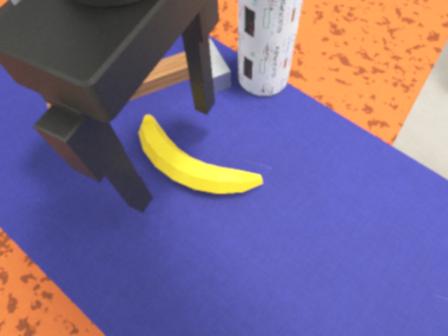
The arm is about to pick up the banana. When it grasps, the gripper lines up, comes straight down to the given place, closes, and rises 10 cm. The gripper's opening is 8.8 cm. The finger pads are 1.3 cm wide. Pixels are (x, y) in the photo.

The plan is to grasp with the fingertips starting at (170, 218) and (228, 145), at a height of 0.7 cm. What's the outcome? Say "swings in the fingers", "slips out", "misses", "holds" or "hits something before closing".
holds
